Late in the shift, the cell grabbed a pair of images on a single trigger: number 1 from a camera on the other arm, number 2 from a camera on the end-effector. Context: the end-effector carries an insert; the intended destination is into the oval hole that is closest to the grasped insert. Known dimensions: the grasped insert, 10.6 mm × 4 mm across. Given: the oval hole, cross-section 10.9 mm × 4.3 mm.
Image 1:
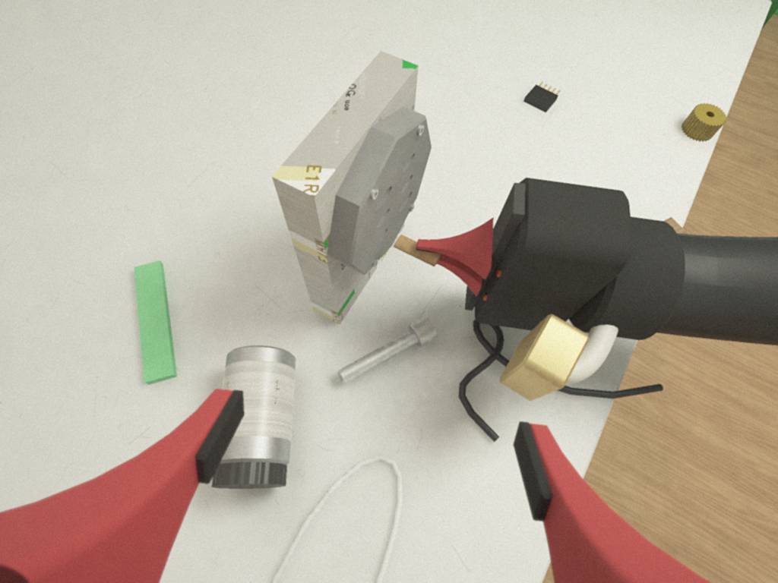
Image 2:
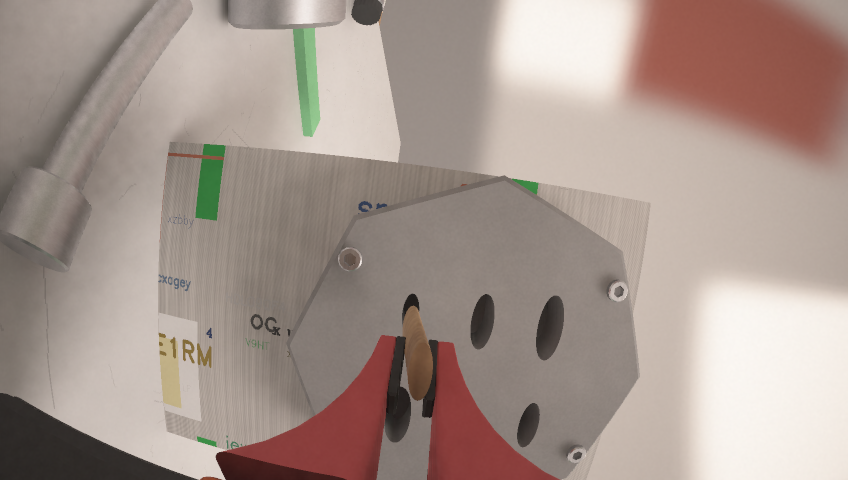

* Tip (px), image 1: (397, 240)
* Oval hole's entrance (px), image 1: (383, 235)
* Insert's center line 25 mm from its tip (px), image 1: (432, 257)
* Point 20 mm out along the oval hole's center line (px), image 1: (410, 248)
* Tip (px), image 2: (411, 327)
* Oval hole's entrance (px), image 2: (410, 314)
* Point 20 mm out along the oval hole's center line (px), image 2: (408, 338)
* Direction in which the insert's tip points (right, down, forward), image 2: [-0.08, -0.04, 1.00]
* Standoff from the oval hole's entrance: 10 mm
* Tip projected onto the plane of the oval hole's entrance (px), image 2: (411, 316)
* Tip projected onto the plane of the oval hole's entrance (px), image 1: (383, 234)
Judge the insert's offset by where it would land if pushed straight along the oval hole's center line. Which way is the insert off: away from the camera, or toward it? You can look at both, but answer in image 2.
away
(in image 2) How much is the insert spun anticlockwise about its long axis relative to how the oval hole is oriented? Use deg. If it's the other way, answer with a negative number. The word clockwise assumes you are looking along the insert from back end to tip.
2
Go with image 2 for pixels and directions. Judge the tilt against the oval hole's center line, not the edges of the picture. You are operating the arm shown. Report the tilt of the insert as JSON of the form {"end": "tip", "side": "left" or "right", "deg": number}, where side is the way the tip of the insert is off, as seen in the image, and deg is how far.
{"end": "tip", "side": "left", "deg": 4}
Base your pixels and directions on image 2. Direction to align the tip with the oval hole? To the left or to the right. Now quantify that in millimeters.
0 mm
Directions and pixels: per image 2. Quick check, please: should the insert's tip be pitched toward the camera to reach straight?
Yes
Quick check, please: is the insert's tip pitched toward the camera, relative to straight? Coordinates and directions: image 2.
No
